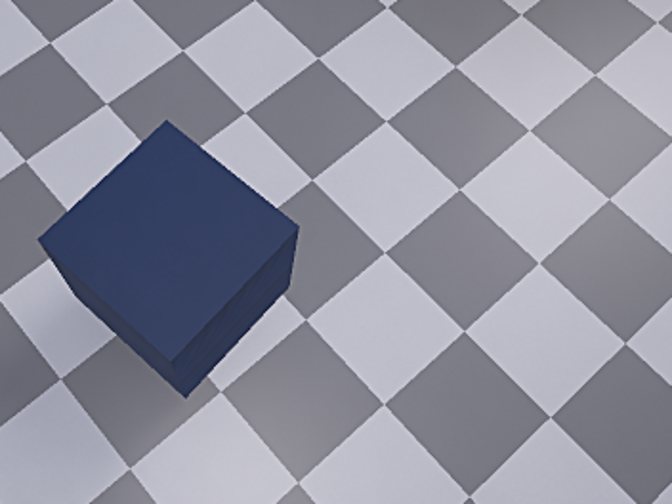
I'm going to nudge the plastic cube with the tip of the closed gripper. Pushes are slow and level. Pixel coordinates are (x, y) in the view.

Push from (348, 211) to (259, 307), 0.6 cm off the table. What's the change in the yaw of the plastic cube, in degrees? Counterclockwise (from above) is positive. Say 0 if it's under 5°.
-34
